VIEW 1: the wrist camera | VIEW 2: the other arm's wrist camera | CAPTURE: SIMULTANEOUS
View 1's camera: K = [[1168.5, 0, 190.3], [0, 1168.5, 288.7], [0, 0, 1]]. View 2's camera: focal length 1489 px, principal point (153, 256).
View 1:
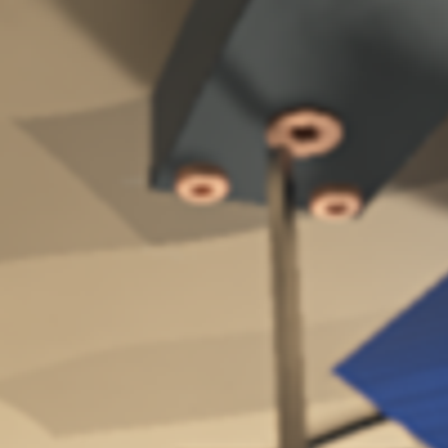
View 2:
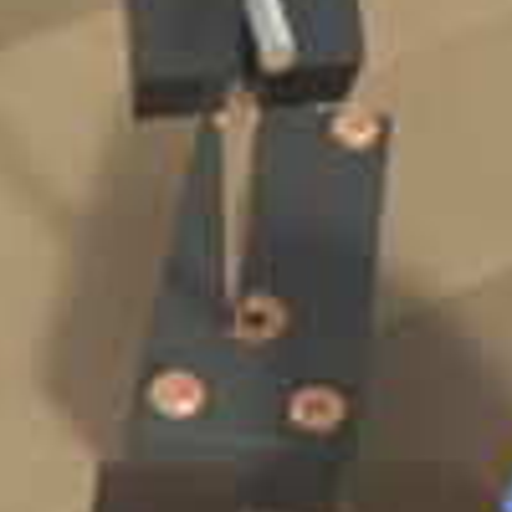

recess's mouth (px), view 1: (304, 134)
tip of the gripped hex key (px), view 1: (279, 149)
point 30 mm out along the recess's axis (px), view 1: (316, 381)
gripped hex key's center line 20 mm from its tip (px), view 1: (286, 306)
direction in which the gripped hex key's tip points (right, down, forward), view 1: [-0.01, -0.90, 0.44]
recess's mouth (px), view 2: (253, 316)
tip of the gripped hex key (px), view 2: (234, 320)
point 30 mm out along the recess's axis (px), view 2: (259, 146)
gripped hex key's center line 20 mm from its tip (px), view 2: (236, 207)
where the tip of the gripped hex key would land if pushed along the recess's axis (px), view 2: (233, 326)
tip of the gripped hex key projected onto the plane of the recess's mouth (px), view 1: (278, 141)

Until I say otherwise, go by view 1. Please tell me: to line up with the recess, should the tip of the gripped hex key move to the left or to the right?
right

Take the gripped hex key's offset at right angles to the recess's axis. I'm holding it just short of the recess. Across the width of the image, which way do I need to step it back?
To the right.

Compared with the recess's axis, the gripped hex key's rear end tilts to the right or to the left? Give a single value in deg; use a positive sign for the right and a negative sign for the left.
0

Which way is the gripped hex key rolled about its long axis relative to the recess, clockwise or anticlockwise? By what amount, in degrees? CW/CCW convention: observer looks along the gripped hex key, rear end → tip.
Unclear from this view: somewhere between 23 degrees clockwise and 35 degrees anticlockwise. I'd look again from closer, or from another side.
